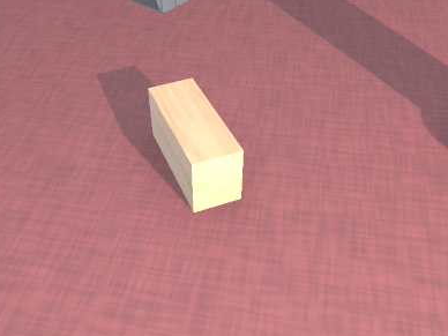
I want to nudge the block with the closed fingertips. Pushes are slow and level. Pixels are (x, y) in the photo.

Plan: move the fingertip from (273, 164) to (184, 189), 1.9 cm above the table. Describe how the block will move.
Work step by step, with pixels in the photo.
In the photo, it goes mostly left.
The center of mass is at (192, 141).
The push's line passes below the center of mass.
Pushing left, below the center of mass, turns it clockwise.
Answer: It slides, and turns clockwise by about 45° (seen from above).
